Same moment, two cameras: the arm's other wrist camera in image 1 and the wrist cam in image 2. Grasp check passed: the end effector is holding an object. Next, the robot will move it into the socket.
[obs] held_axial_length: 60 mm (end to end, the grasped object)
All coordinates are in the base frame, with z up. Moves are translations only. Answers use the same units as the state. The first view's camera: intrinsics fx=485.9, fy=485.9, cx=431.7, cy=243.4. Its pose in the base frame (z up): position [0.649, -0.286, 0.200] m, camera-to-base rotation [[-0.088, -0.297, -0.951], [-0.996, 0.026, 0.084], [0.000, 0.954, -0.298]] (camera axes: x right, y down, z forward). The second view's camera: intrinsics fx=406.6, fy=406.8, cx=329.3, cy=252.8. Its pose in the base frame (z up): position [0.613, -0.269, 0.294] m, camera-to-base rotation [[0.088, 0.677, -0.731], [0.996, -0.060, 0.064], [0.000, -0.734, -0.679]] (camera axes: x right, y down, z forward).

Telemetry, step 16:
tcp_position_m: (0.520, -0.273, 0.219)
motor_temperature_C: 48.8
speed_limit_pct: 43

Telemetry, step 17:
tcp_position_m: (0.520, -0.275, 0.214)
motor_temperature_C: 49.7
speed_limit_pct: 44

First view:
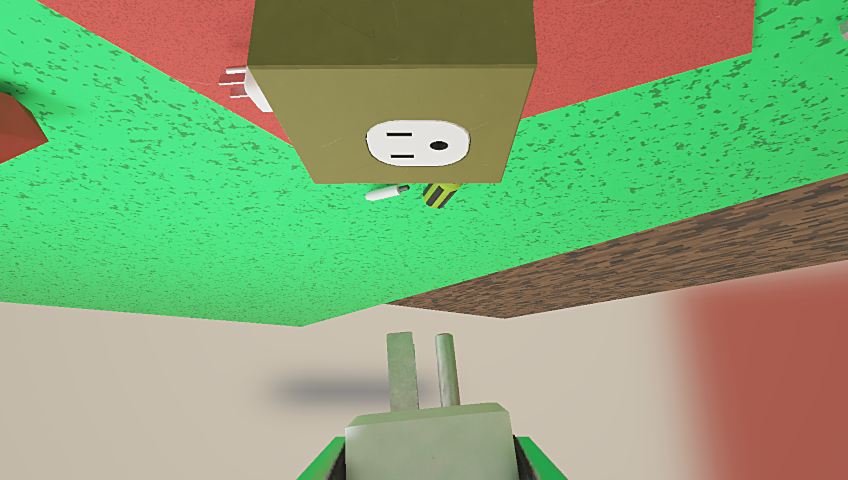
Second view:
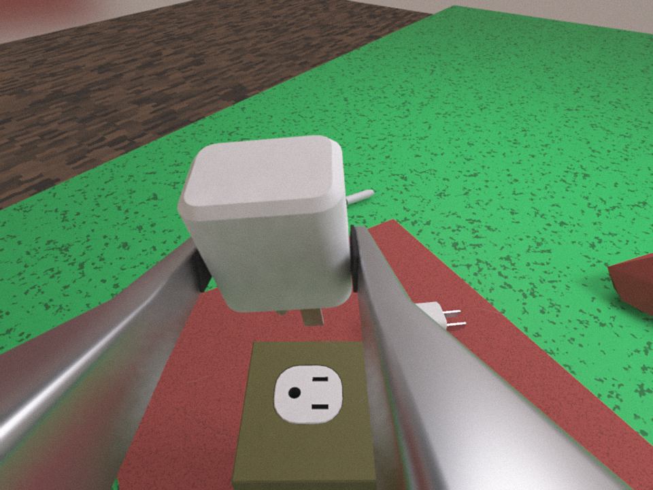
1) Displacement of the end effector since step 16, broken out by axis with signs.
(0.000, -0.002, -0.005)
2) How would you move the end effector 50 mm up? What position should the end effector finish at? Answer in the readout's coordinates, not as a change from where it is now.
(0.520, -0.275, 0.264)
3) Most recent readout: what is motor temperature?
49.7 C
